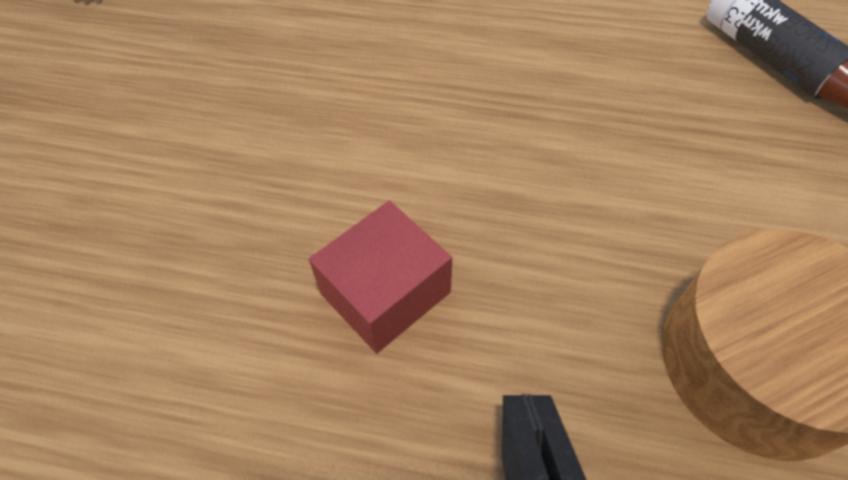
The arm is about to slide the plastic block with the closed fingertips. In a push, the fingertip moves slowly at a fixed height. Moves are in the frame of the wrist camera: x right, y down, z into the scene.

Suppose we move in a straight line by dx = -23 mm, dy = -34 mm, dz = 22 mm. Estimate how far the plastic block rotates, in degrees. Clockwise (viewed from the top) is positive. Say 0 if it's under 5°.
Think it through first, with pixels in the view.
The push goes from [525, 425] to [430, 282].
In the view, it goes mostly up.
The center of mass is at [383, 276]. Projected to the push's height, it's at [384, 282].
The push's line passes right of the center of mass.
Pushing up, right of the center of mass, turns it counterclockwise.
Answer: -28
